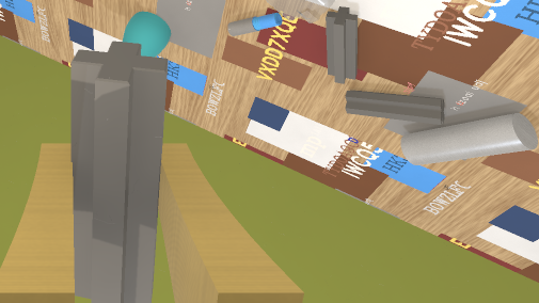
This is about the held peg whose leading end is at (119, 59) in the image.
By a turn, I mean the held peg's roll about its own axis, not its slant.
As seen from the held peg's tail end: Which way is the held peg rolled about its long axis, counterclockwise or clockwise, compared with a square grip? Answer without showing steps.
counterclockwise

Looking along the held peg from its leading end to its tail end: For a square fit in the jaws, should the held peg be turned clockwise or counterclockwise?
counterclockwise
